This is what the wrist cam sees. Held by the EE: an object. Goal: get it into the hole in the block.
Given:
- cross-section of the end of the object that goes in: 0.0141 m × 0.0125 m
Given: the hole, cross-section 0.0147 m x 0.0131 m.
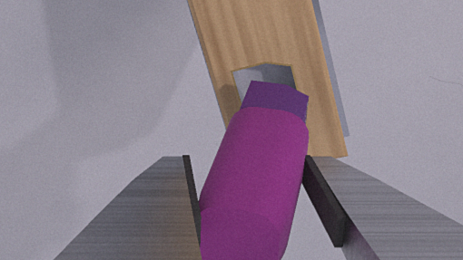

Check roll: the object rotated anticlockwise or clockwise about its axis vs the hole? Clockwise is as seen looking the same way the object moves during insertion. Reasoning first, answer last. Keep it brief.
Across its tip, its midline runs from (249, 107) to (306, 115)
Matched to the hole, that would run from (250, 114) to (306, 107)
So it's rolled about 18° clockwise
So: clockwise
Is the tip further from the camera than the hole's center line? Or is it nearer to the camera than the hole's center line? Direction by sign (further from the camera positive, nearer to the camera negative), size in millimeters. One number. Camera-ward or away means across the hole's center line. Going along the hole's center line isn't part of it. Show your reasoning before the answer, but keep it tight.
Tip at (278, 111), hole at (267, 93)
Gap along the axis ≈ 11.6 mm
Pushed straight in, it lands at (275, 90)
Its miss has a component of 1.2 px nearer to the camera
Scale that way ≈ 3.93 px/mm
Offset = 1.2 / 3.93 = 0.3 mm
So: -0.3
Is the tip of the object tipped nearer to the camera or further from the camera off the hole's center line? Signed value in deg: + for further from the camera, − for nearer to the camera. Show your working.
Tip at (278, 111)
30 mm back along its center line: (252, 192)
If it were straight, that would be at (287, 177)
The difference has a component of 13.0 px further from the camera
At about 4.71 px/mm, that's 13.0 / 4.71 = 2.8 mm
Its back end leans asin(2.8 / 30) = 5° that way, so its tip points nearer to the camera
So: -5
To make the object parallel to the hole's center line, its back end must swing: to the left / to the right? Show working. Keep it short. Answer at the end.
Tip at (278, 111)
30 mm back along its center line: (252, 192)
If it were straight, that would be at (287, 177)
The difference has a component of 37.1 px to the left
At about 5.49 px/mm, that's 37.1 / 5.49 = 6.8 mm
Its back end leans asin(6.8 / 30) = 13° that way, so its tip points to the right
So: right
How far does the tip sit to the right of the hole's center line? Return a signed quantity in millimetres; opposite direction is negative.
1.7
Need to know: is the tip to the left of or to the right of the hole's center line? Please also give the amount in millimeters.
right, 1.7 mm
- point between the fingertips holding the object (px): (245, 167)
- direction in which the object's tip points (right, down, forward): [0.32, -0.52, 0.79]
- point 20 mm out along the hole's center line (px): (272, 129)
